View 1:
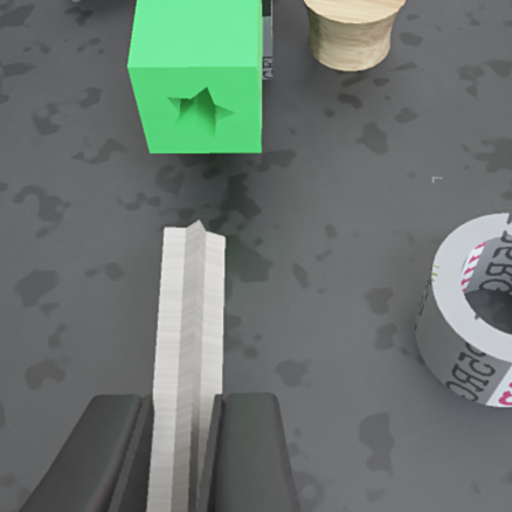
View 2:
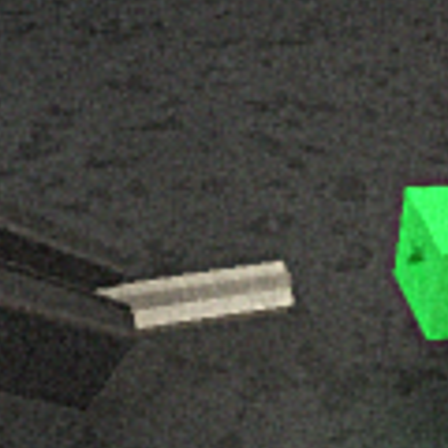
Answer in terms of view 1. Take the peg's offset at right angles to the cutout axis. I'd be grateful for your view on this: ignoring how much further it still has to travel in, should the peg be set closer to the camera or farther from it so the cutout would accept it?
closer
